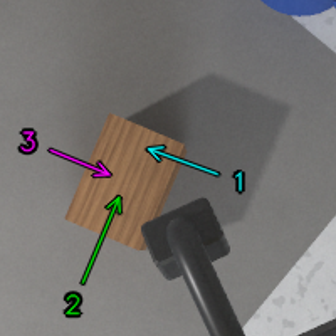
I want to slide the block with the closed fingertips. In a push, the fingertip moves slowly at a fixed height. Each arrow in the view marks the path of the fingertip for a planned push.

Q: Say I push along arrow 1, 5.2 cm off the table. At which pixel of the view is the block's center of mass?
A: (128, 184)

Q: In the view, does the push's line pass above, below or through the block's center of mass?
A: Above it

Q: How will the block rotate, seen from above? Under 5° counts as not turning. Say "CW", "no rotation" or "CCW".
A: CCW
